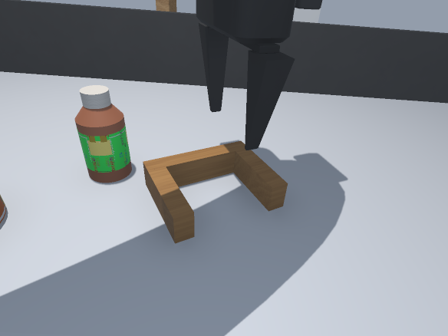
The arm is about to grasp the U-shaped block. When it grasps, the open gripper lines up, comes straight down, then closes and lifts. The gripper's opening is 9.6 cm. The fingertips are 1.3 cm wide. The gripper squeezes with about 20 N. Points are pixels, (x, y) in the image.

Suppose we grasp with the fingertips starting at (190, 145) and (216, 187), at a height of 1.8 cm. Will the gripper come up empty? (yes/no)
no
